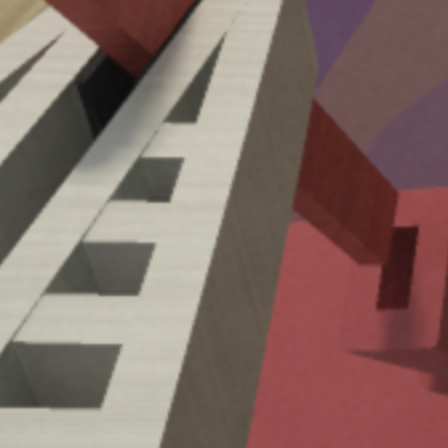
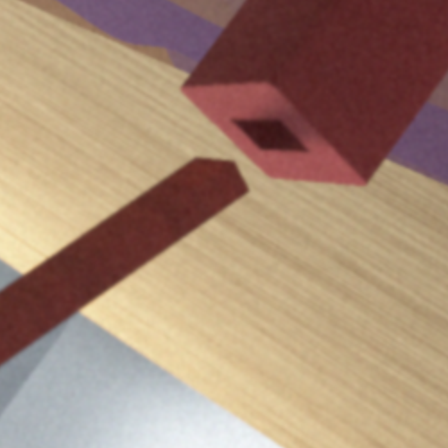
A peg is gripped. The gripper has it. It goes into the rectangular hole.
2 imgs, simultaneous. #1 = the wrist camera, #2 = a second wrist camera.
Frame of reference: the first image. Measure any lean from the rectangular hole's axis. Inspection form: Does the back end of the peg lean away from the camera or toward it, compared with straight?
The back end leans 17° toward the camera.

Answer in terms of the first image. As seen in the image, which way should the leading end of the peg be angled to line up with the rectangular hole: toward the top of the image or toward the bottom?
top

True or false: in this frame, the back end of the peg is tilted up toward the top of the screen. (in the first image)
True

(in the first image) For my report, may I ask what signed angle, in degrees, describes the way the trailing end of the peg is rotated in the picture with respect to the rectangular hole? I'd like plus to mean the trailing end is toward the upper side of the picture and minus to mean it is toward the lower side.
+7°

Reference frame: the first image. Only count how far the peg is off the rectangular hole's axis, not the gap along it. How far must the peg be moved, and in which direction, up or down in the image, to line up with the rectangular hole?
3 mm down

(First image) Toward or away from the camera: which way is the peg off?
Away from the camera
